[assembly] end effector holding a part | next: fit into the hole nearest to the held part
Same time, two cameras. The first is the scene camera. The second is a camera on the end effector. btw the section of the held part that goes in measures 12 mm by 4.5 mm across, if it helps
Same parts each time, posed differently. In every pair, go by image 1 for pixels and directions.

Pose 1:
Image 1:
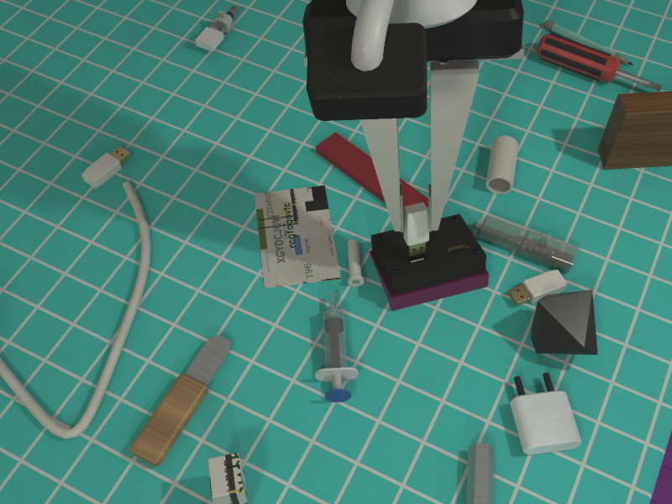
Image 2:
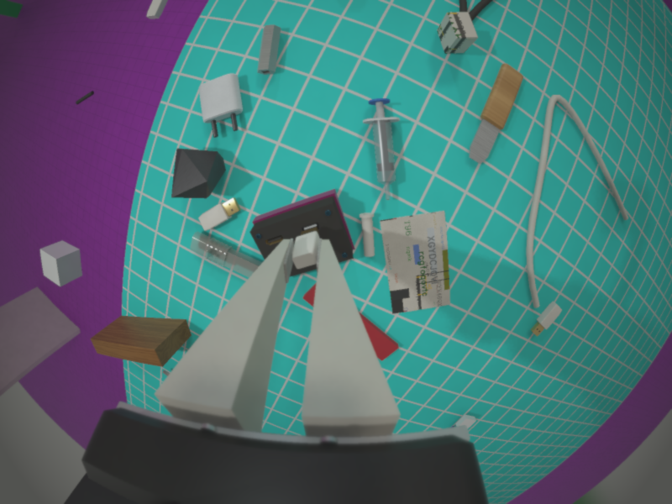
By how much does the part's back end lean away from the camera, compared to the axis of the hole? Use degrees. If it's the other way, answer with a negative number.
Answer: 0

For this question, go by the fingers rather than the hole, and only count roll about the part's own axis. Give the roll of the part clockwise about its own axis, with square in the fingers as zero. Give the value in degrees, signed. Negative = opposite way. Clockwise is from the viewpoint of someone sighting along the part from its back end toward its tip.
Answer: -20

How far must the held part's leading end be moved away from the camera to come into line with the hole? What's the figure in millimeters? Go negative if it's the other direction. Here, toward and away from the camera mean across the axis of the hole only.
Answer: -0.1

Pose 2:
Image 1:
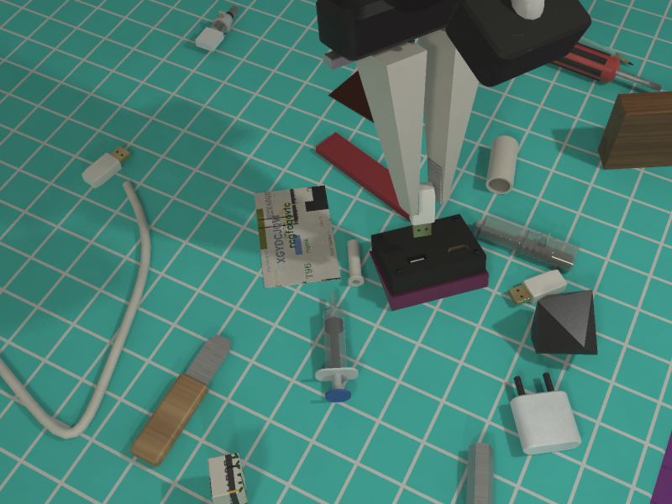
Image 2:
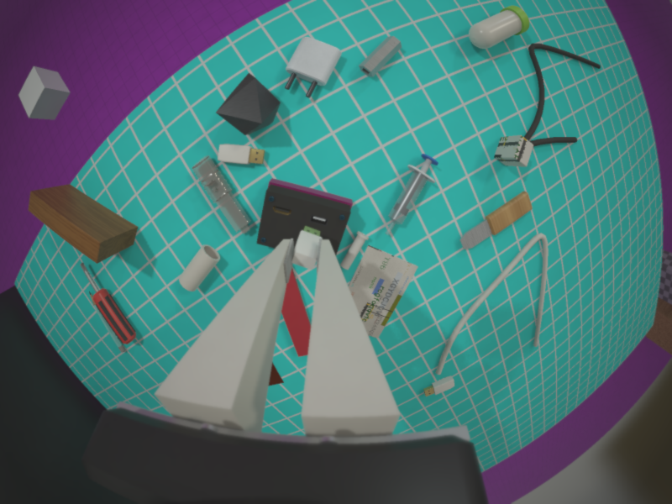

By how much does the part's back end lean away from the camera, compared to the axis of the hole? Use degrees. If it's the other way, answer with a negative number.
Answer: 2

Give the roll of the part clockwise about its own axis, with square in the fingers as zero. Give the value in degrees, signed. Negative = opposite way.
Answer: 21

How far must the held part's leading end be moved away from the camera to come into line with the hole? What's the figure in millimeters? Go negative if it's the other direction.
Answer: -1.8

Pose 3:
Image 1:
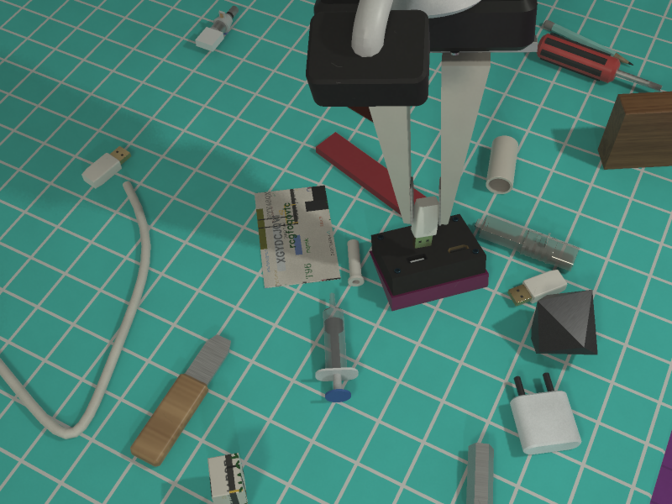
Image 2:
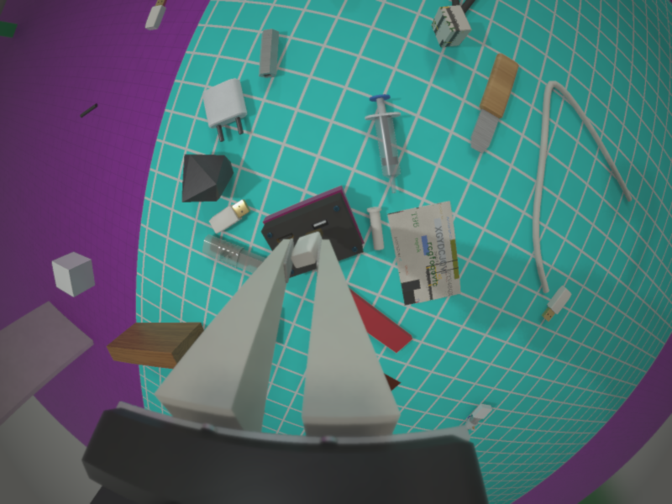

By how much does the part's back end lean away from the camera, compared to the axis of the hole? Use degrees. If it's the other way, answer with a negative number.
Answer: -3

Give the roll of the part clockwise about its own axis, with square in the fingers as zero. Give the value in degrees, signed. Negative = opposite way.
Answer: -22

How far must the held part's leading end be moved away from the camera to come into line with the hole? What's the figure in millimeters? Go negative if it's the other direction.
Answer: -1.1

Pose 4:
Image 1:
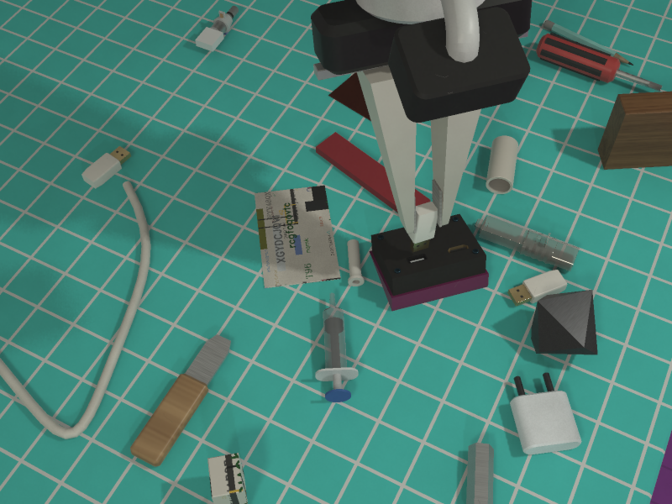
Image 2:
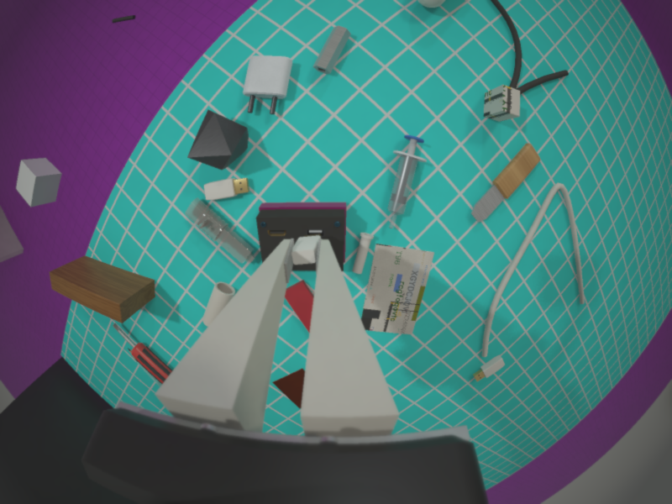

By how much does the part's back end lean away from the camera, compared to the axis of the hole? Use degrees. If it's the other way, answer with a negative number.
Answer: -9

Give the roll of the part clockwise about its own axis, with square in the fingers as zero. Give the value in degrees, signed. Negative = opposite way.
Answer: -7

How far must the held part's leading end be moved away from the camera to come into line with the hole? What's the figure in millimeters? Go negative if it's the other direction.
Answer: 1.3

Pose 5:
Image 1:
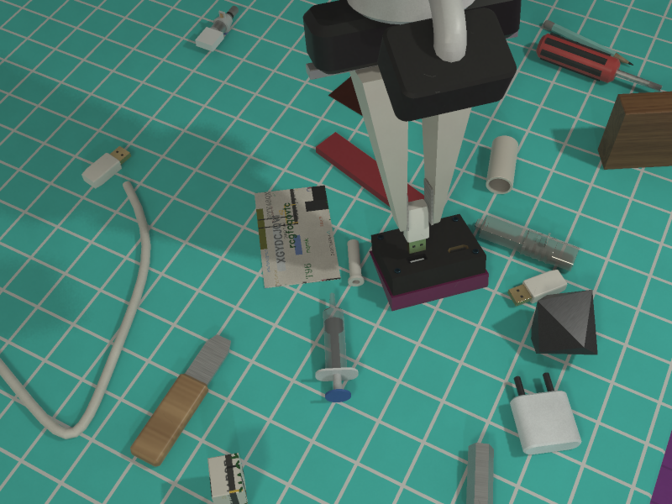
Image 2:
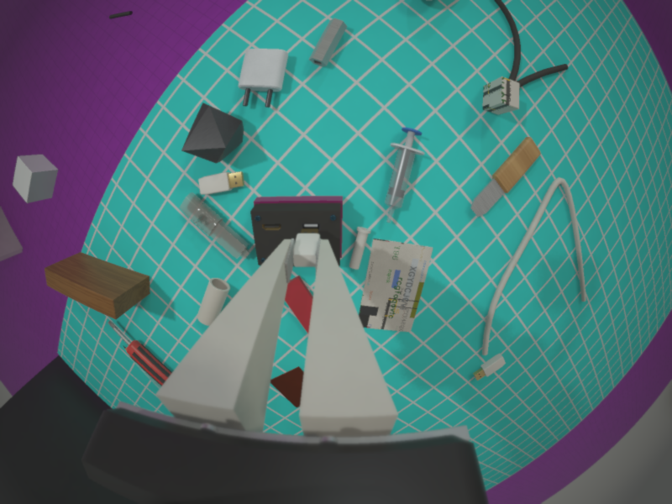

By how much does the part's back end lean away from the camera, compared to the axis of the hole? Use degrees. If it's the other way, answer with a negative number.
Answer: 0

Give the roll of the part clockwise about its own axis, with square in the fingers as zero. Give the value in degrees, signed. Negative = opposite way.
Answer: 0

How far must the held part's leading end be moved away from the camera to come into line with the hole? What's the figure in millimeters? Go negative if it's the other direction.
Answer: 0.0

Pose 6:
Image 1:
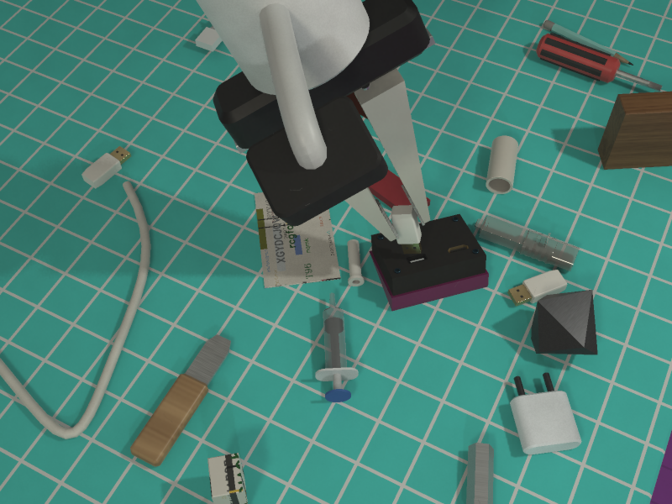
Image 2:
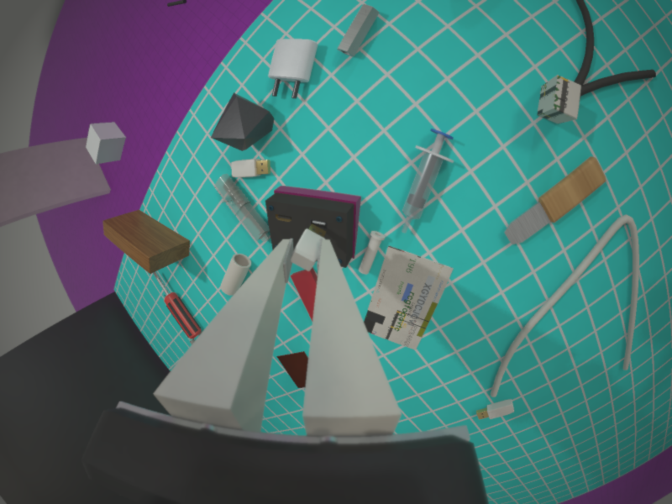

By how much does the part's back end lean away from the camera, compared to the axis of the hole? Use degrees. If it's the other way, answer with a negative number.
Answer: -4

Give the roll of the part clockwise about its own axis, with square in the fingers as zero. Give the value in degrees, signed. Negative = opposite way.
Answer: 28

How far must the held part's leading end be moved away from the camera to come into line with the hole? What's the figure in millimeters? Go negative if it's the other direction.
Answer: 0.9
